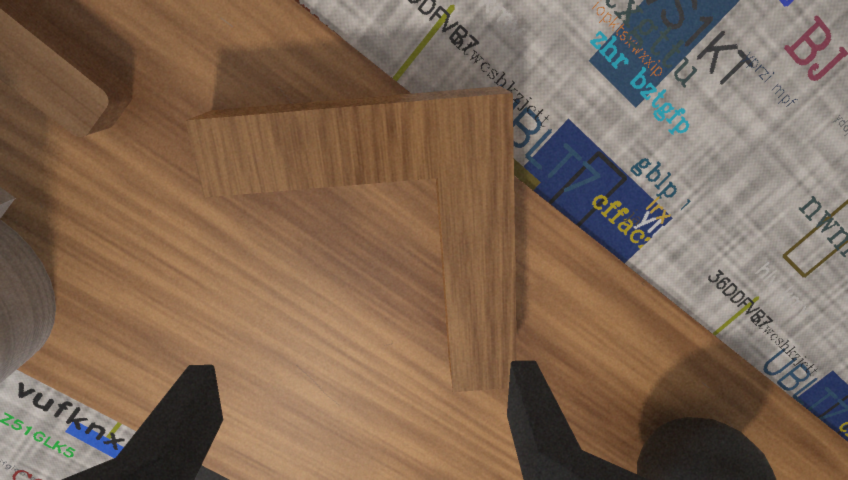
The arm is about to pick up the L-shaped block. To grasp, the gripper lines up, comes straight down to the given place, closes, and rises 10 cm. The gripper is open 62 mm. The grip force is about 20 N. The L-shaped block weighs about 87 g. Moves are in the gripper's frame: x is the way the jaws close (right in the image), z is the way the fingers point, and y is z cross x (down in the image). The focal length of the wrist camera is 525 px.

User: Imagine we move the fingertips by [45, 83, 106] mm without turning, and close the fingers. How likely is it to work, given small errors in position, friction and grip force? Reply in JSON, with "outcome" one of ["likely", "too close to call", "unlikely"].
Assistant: {"outcome": "unlikely"}

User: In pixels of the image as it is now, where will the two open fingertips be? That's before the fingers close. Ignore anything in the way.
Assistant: [419, 394] and [553, 392]

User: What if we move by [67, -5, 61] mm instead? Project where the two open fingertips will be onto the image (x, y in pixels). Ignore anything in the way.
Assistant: [490, 257] and [681, 256]

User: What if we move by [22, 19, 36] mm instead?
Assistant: [344, 368] and [556, 365]

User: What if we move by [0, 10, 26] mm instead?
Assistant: [257, 362] and [489, 359]

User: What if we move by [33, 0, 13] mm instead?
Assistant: [377, 357] and [635, 354]
